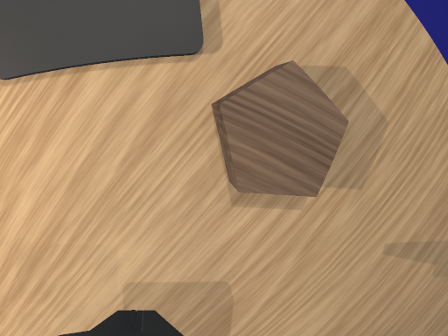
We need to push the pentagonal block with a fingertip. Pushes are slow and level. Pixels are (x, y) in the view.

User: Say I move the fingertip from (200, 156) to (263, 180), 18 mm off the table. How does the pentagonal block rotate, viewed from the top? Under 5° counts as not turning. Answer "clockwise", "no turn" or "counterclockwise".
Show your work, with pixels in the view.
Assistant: In the view, it goes mostly right.
The center of mass is at (278, 133).
The push's line passes below the center of mass.
Pushing right, below the center of mass, turns it counterclockwise.
Answer: counterclockwise
